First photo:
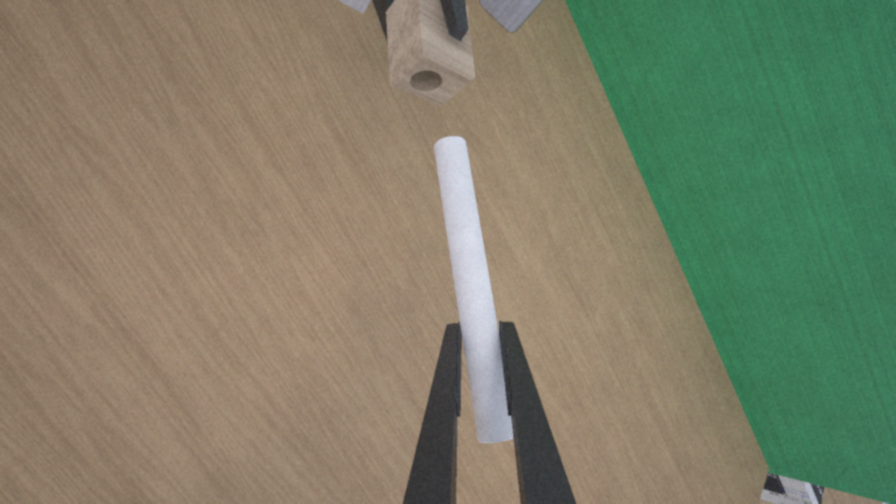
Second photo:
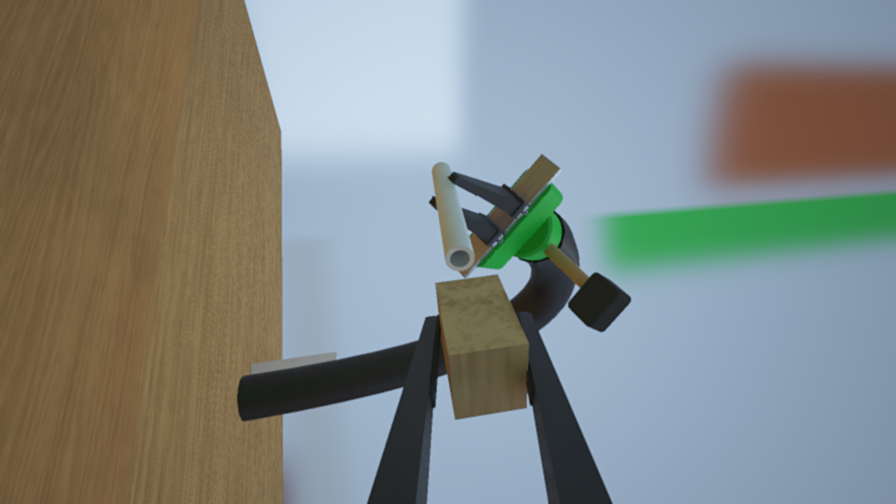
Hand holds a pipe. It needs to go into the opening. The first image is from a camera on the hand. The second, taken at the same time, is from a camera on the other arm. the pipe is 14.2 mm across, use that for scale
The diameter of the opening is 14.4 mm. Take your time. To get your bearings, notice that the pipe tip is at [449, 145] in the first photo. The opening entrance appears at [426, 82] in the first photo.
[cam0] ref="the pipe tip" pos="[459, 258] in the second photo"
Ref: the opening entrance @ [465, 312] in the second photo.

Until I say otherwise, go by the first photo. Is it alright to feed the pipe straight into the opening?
Not yet. Swing the pipe's back end 3° left, pivoting on its leading end. Shift the pipe 8.1 mm left and 3.3 mm toward the camera. Then guide it straight in.

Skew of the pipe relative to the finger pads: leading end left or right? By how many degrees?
left, 7°
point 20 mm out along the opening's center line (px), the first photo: [429, 121]
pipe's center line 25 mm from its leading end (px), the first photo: [458, 197]
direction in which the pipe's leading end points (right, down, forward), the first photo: [-0.14, -0.96, 0.25]
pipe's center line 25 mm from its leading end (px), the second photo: [454, 233]
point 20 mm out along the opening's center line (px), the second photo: [458, 286]
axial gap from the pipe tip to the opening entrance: 30.4 mm
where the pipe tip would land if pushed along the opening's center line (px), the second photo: [471, 295]
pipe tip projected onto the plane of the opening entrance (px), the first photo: [444, 85]
